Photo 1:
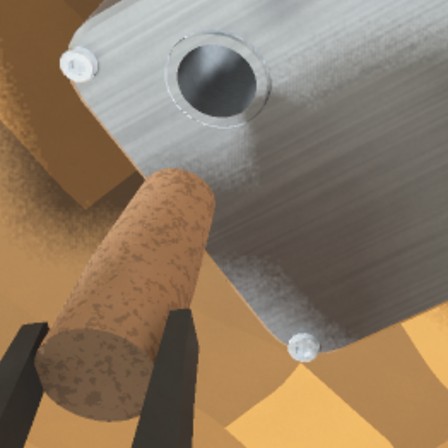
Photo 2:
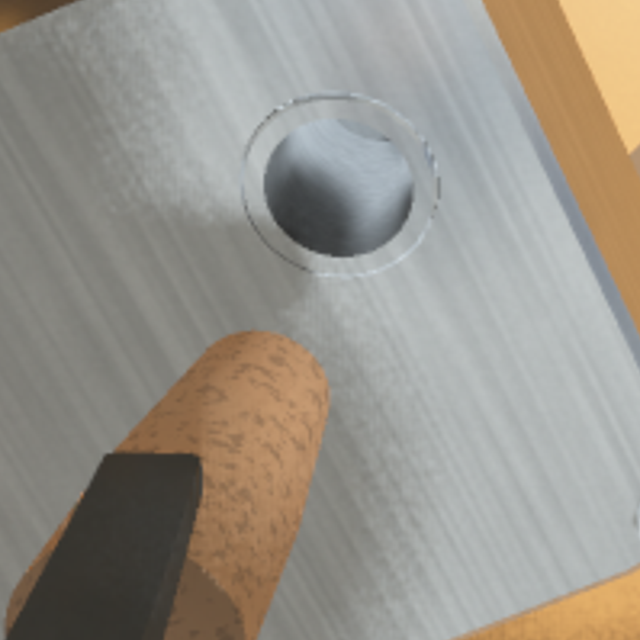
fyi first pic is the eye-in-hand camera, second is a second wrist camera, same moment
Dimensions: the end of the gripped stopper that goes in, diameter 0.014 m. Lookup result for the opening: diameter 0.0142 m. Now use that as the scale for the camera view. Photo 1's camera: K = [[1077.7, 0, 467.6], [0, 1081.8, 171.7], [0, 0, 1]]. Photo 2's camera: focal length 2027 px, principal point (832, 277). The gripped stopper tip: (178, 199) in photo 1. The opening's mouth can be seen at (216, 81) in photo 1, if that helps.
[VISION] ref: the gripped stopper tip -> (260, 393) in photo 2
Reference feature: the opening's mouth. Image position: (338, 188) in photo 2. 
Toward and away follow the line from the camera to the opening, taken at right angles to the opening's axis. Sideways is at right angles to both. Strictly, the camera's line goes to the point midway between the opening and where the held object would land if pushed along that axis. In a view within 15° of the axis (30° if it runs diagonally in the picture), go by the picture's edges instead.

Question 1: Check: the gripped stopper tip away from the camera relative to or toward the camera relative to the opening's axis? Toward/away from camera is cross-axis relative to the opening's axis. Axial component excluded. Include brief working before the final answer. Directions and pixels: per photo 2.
Photo 2: tip at (260, 393), opening at (338, 188)
Photo 1: tip at (178, 199), opening at (216, 81)
Let g be the gap along the axis, d the offset away from photo 2's camera, and s the offset to the right in photo 2
s ≈ 0.3 mm
In photo 2 it looks 17.4 mm out along the axis: 0.35 g + 0.93 d = 17.4
In photo 1 it looks 17.8 mm out along the axis: 0.48 g - 0.23 d - 0.85 s = 17.8
Solving: g = 39.5 mm, d = 3.9 mm
Answer: away
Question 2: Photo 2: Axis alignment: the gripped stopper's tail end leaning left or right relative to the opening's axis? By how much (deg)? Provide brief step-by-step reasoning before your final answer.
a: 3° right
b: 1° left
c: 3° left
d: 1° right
Tip at (260, 393)
10 mm back along its center line: (230, 449)
If it were straight, that would be at (238, 450)
The difference has a component of 7.7 px left
At about 13.78 px/mm, that's 7.7 / 13.78 = 0.6 mm
Its tail end leans asin(0.6 / 10) = 3° that way, so its tip points right
Answer: c
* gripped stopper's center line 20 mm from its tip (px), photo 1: (139, 285)
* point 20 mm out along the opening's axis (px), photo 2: (308, 264)
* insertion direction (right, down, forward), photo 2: [-0.09, -0.37, 0.92]
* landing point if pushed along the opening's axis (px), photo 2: (328, 221)
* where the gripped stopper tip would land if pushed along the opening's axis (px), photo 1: (236, 85)
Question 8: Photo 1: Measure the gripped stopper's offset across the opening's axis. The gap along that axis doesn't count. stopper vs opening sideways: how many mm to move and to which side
3.4 mm, left
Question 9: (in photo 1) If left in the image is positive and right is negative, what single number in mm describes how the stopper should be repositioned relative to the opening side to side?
+3.4 mm
